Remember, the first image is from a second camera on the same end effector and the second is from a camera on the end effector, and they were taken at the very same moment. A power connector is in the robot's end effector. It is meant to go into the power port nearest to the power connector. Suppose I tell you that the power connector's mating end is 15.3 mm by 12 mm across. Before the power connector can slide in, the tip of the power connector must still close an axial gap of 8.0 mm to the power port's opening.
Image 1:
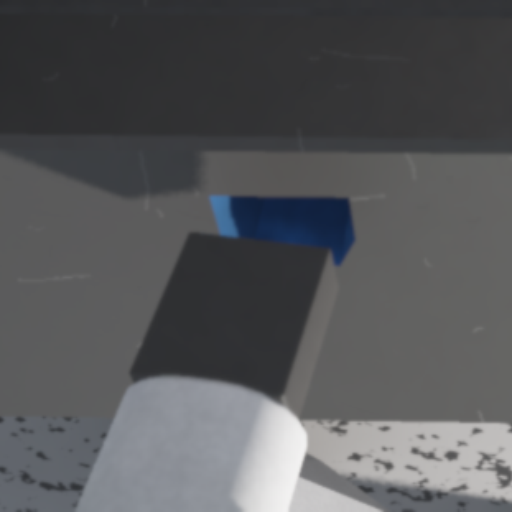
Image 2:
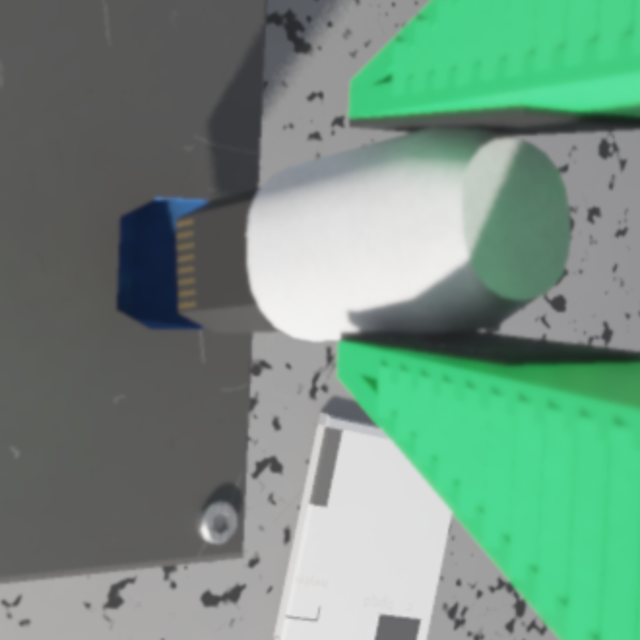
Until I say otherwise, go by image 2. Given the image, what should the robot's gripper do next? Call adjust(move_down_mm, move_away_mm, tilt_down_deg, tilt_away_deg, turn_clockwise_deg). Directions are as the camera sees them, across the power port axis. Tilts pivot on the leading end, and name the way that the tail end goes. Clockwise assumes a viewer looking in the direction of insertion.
adjust(0.4, -3.0, 7, 4, 0)
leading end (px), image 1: (269, 271)
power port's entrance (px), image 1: (287, 232)
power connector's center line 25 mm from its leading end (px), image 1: (191, 490)
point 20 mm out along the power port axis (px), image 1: (255, 381)
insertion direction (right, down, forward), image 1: [0.02, -0.69, 0.72]
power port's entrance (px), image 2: (162, 264)
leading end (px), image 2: (221, 266)
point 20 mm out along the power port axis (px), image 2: (263, 273)
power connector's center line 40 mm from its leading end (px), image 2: (460, 227)
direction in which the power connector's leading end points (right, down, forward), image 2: [-0.41, 0.08, 0.91]
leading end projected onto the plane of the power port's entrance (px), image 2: (183, 263)
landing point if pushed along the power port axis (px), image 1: (281, 215)
